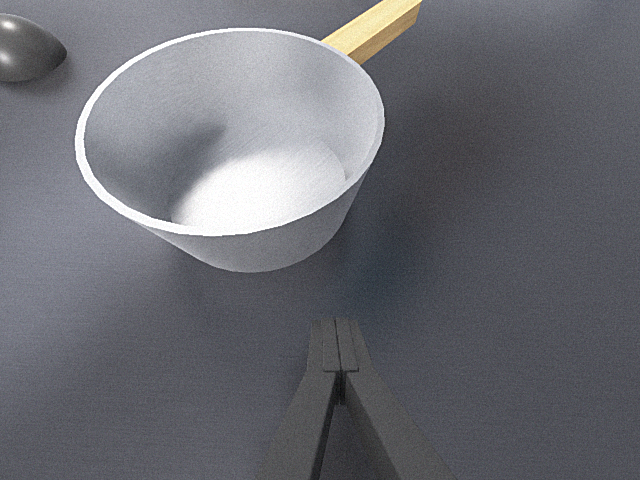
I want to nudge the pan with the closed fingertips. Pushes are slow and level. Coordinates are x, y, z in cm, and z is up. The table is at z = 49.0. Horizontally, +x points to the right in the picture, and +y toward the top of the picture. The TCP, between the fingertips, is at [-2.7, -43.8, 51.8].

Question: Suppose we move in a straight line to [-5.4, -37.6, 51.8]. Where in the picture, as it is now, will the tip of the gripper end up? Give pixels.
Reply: [284, 218]

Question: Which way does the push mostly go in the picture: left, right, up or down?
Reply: up

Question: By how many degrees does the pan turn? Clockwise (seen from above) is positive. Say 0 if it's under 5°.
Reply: 0
